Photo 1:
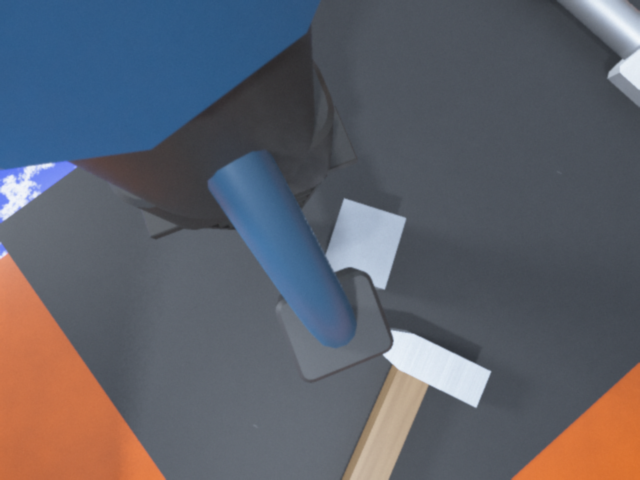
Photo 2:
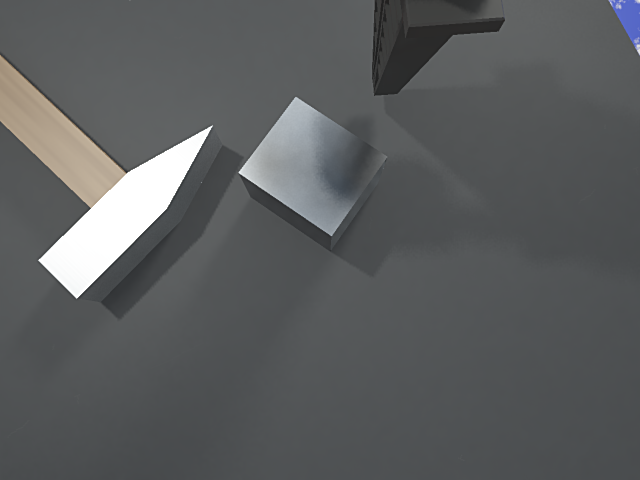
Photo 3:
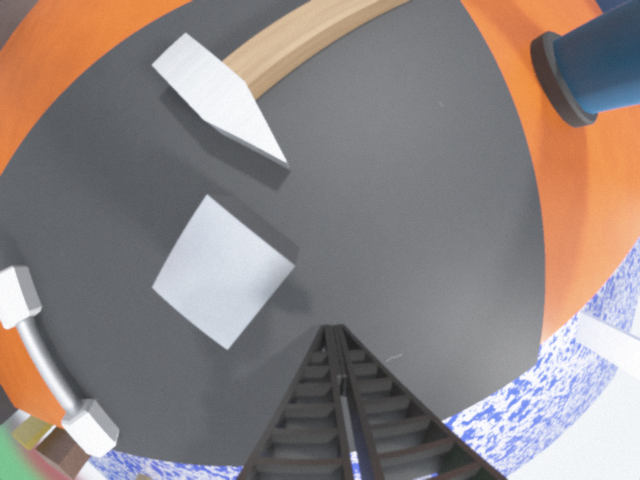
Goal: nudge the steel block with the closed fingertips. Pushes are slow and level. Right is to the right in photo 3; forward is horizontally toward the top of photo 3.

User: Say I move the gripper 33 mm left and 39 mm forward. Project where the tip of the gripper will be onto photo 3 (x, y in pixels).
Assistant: [260, 259]

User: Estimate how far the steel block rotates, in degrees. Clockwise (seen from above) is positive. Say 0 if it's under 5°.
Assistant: -22
